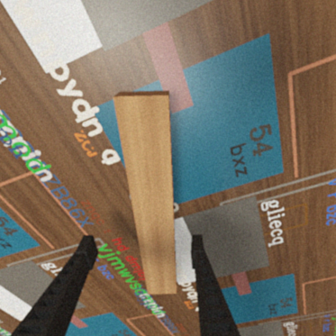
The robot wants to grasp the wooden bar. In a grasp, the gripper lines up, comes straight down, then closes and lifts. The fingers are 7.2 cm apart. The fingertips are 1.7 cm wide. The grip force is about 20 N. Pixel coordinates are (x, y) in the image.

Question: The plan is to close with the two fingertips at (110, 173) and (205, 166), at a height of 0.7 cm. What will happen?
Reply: It's held firmly, and lifts cleanly.
